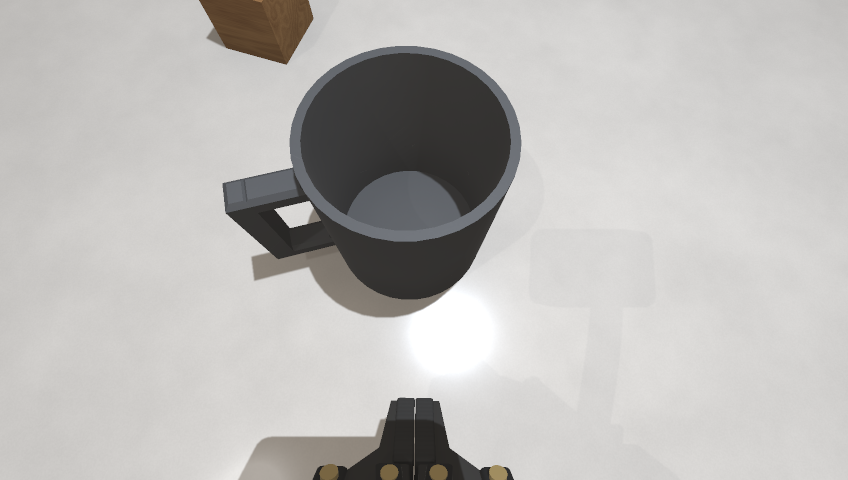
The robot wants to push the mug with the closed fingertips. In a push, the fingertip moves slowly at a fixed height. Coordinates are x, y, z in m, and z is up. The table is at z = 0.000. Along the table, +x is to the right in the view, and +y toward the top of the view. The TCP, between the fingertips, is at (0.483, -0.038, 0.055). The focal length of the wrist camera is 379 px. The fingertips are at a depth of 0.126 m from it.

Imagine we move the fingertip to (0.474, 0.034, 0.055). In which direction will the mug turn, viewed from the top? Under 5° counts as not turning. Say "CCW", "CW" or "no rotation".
no rotation

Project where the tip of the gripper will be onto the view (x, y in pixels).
(392, 218)

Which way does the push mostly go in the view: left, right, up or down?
up

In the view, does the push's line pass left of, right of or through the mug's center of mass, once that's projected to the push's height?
Through it

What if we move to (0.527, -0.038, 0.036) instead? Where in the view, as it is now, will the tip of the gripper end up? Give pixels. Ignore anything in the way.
(530, 413)

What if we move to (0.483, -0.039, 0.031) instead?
(414, 416)
